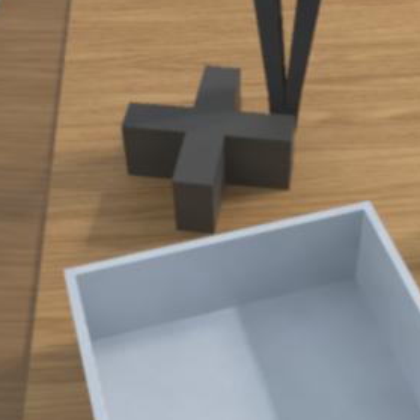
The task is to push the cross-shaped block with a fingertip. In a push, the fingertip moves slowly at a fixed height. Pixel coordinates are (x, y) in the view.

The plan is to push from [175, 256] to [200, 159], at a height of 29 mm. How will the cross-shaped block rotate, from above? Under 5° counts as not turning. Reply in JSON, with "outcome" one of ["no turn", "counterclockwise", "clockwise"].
{"outcome": "no turn"}
